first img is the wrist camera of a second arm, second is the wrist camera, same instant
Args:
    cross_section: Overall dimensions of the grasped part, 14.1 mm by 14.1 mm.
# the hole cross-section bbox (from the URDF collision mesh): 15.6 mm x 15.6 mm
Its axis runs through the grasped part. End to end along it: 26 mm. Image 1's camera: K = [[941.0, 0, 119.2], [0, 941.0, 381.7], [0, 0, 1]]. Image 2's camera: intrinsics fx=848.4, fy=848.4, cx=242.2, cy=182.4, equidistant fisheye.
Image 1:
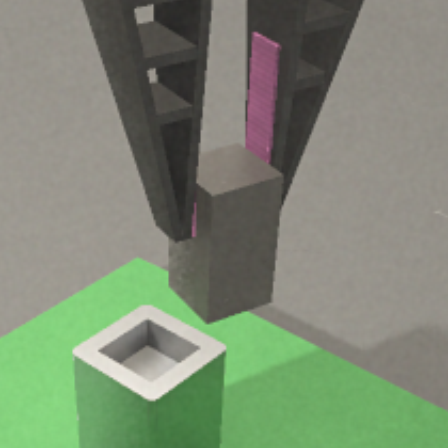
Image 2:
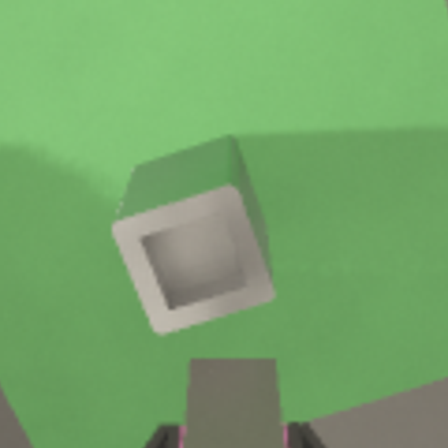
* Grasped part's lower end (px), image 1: x=219, y=294
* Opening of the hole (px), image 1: x=149, y=349
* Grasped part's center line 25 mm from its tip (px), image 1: x=225, y=174
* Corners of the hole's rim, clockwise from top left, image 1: x=97, y=350, x=147, y=318, x=201, y=347, x=151, y=382
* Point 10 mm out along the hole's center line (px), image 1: x=149, y=310
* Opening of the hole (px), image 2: x=194, y=262
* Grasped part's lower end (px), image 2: x=233, y=394
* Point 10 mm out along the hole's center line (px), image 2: x=192, y=285
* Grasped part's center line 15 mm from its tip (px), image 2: x=233, y=446
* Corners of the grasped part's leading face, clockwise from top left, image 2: x=189, y=358, x=275, y=357, x=274, y=427, x=192, y=429
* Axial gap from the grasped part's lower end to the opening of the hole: 20.9 mm
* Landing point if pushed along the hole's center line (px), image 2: x=232, y=335
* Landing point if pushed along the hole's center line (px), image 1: x=214, y=379

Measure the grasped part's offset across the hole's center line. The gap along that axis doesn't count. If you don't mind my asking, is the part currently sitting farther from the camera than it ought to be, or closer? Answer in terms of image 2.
farther

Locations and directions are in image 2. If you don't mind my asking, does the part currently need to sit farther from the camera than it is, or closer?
closer

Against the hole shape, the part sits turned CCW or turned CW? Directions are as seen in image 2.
CW

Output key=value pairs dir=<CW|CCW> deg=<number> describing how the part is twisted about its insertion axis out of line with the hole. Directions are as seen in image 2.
dir=CW deg=18

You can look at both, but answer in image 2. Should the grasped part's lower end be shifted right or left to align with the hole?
Left

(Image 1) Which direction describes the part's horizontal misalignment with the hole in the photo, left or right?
Right

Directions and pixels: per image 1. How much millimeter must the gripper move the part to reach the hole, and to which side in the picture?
13.7 mm to the left

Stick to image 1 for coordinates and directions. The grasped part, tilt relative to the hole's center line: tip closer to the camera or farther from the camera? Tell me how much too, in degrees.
0°
